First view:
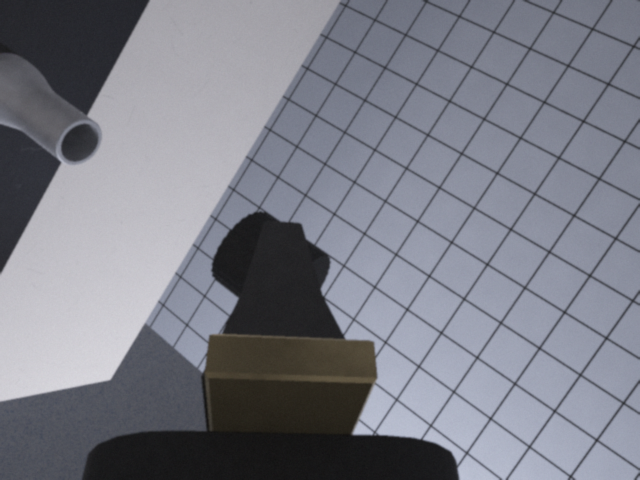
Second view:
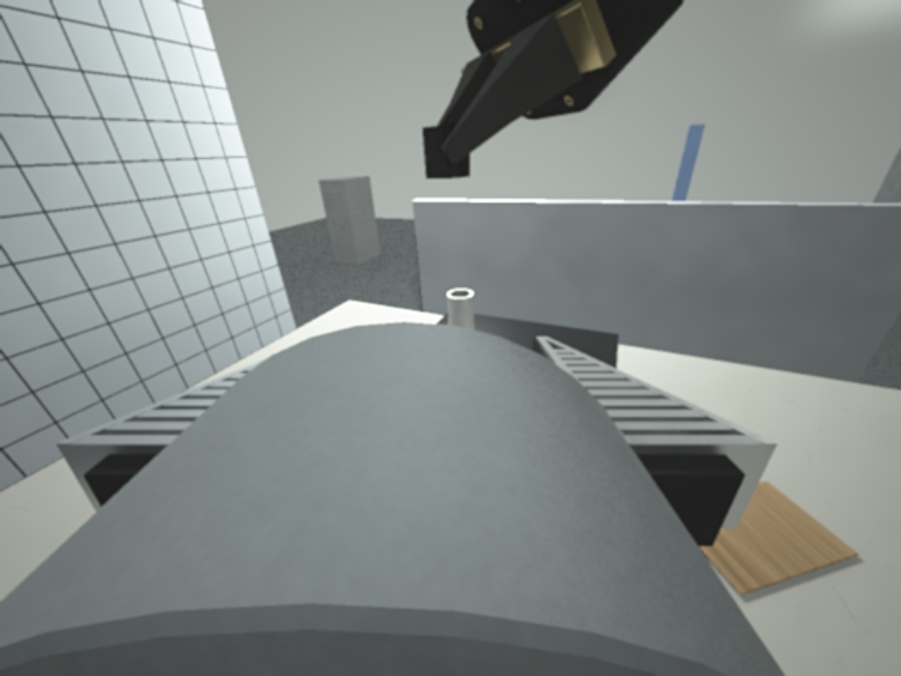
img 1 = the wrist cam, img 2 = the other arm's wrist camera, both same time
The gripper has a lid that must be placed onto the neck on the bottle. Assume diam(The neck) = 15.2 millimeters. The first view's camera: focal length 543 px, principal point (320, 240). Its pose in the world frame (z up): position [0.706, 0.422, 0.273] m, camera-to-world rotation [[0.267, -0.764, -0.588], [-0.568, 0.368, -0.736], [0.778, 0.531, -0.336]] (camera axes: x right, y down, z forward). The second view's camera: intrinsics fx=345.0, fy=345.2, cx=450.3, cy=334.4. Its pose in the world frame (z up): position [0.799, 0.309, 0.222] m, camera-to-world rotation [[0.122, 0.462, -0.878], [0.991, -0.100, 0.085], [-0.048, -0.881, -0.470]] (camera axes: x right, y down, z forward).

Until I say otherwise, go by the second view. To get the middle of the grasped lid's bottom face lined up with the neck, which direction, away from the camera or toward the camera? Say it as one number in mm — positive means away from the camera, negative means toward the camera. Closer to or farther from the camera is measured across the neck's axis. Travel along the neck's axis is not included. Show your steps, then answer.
The second view: leading end at (448, 177), neck at (460, 293)
The first view: leading end at (241, 246), neck at (80, 143)
Let g be the gap along the axis, d the offset away from the second view's camera, and s the offset to the right in the second view
s ≈ -3.7 mm
In the second view it looks 56.4 mm out along the axis: 0.93 g + 0.36 d = 56.4
In the first view it looks -3.4 mm across the axis (down is positive): 0.78 d + 0.63 s = -3.4
Solving: g = 61.2 mm, d = -1.4 mm
Answer: 1.4
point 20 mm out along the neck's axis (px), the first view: (125, 176)
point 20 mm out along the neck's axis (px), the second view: (458, 259)
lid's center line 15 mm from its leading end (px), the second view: (446, 141)
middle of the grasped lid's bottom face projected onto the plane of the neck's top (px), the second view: (453, 294)
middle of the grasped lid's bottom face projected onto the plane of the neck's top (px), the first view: (91, 137)
